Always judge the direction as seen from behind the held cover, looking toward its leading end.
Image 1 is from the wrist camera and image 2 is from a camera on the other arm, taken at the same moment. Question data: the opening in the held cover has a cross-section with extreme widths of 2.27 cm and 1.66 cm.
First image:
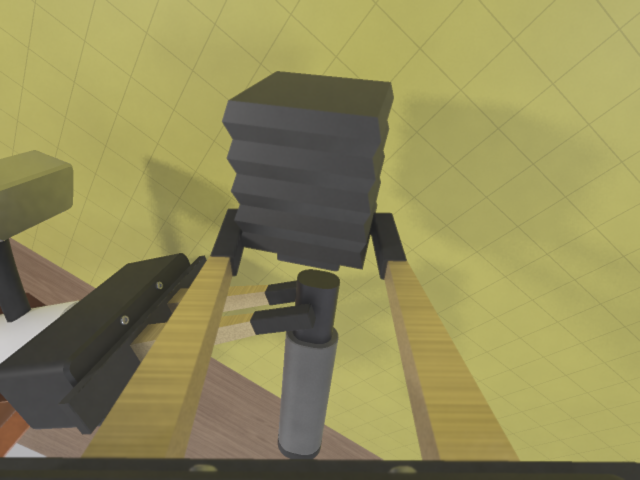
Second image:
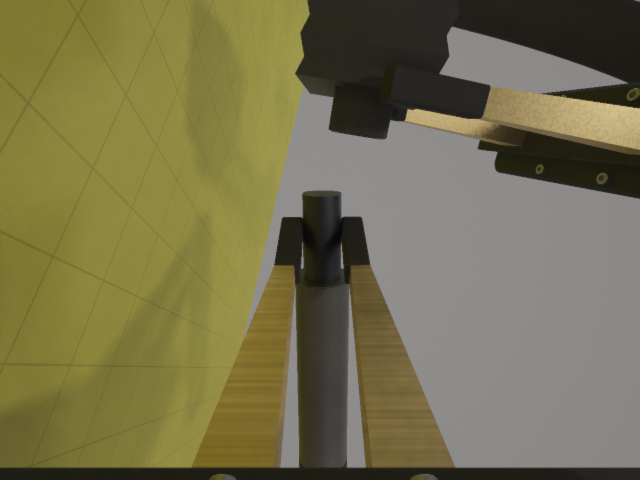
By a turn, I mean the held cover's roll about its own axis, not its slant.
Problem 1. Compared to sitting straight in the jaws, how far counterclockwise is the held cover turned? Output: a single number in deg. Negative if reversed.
-14
